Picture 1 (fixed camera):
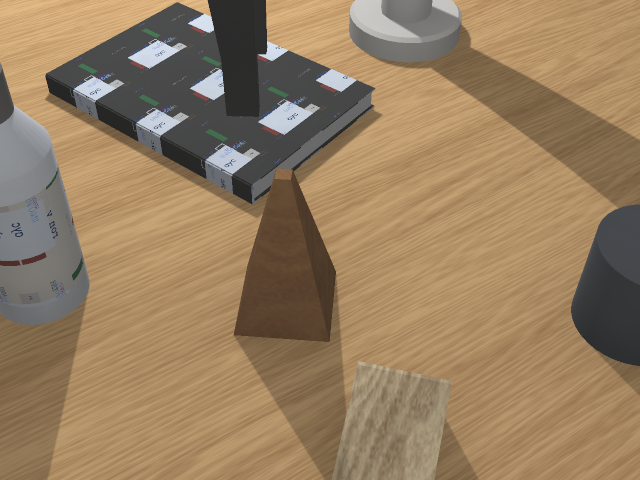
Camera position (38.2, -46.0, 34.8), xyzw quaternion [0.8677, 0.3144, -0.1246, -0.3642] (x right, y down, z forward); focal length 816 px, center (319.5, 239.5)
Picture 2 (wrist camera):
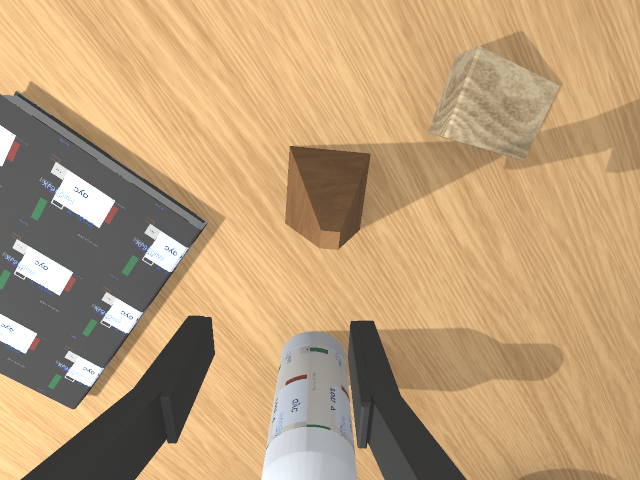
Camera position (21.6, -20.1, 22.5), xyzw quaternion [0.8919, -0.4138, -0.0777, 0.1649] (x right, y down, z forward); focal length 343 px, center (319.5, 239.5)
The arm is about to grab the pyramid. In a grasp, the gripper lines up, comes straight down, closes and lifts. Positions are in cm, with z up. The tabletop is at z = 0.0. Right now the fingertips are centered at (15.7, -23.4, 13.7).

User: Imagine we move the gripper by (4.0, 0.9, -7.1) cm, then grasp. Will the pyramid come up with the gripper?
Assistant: No

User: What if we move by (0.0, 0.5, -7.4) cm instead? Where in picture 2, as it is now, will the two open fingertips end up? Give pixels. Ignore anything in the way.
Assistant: (247, 239) and (330, 242)

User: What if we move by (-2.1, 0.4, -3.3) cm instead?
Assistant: (200, 313) and (301, 316)

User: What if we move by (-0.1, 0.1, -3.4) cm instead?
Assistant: (235, 283) and (339, 286)

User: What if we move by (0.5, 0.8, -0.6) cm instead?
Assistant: (207, 299) and (339, 303)

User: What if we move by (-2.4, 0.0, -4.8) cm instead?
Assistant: (214, 304) and (305, 306)

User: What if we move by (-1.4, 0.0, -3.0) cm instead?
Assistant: (216, 310) and (320, 313)

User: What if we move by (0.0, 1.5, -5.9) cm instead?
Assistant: (224, 239) and (315, 242)

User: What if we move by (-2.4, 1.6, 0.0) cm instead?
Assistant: (128, 355) and (260, 359)
